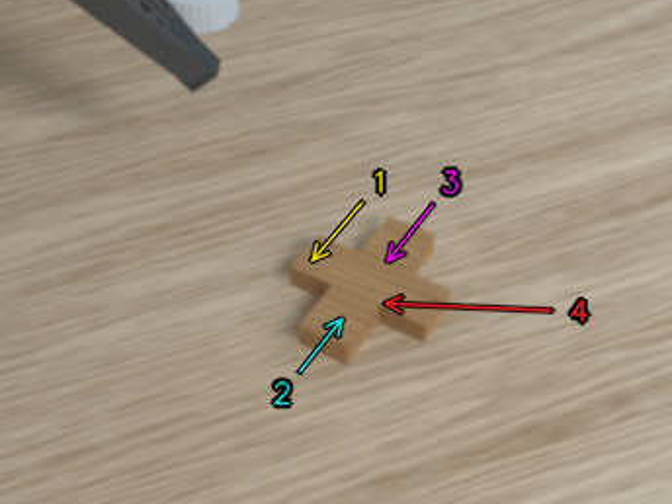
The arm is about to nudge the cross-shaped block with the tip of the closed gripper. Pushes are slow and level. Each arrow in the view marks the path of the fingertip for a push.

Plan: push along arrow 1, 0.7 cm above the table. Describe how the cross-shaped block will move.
It slides, and turns counterclockwise by about 25° (seen from above).
